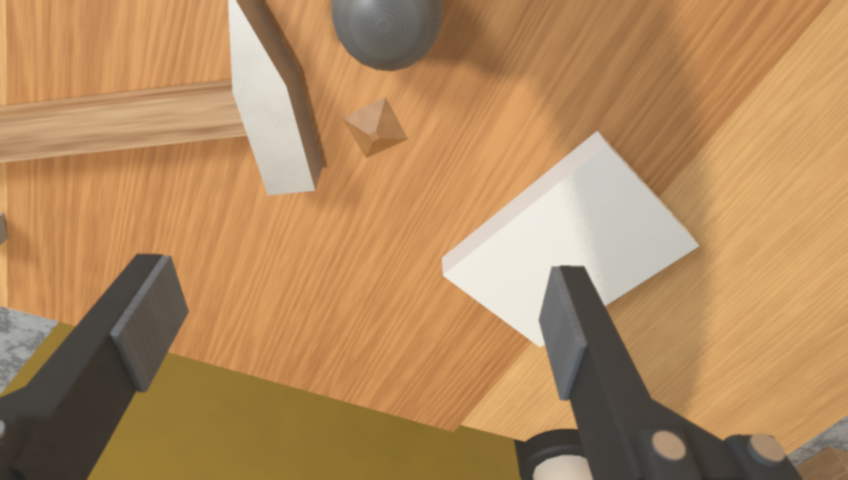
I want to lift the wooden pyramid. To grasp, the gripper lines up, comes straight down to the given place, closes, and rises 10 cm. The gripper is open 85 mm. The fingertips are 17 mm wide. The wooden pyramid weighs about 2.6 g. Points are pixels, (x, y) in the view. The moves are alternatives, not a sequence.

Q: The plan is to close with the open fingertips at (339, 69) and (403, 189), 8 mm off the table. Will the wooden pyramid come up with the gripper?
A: No

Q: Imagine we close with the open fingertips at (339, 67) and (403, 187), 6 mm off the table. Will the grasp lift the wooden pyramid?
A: No
